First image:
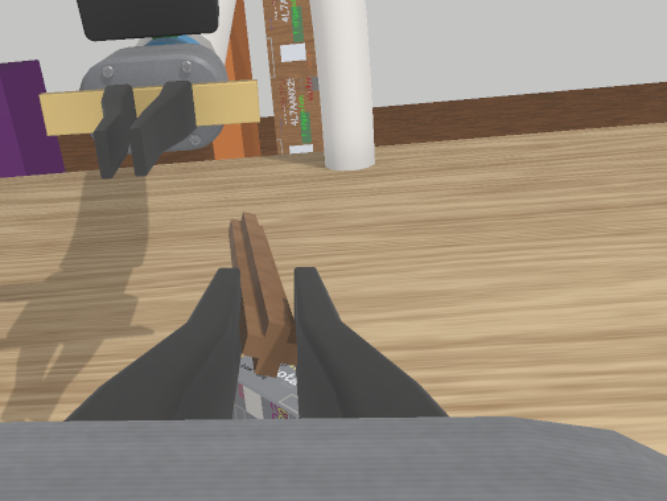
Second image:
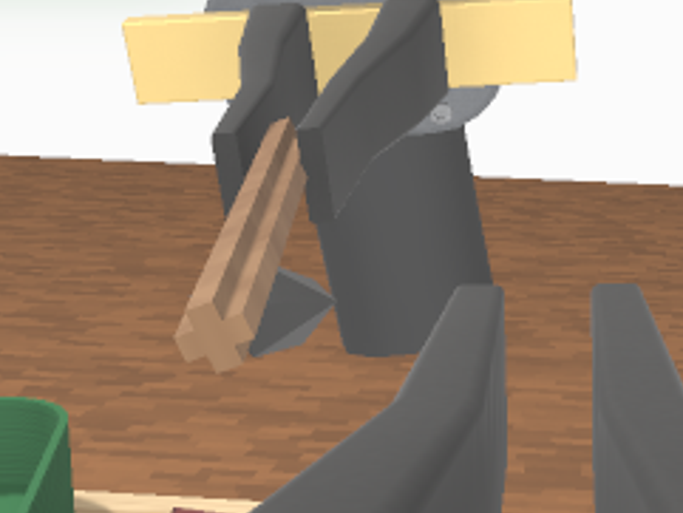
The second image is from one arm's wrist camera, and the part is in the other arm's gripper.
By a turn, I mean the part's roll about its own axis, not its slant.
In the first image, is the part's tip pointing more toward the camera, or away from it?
Away

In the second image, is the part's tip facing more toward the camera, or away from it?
Toward

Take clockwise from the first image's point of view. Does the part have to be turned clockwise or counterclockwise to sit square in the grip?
Counterclockwise
